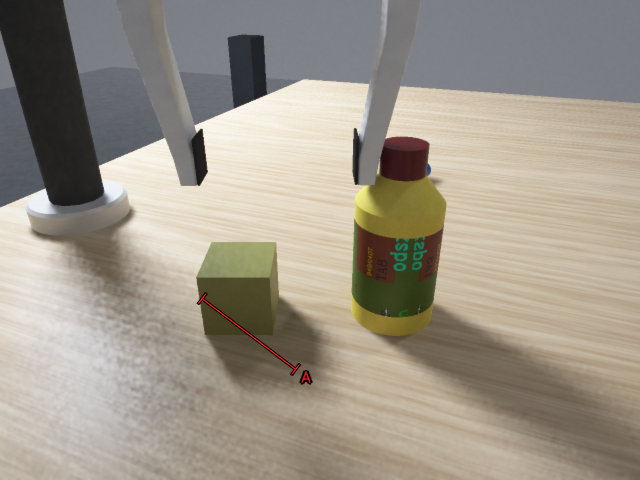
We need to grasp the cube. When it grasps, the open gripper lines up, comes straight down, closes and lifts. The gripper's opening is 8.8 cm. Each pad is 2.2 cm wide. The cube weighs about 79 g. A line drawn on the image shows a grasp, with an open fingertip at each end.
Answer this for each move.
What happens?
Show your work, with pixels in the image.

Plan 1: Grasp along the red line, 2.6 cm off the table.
Open fingertips: [202, 298] and [295, 369]
Way in: a finger hits the cube at [212, 267].
Answer: A finger hits the cube on the way in.
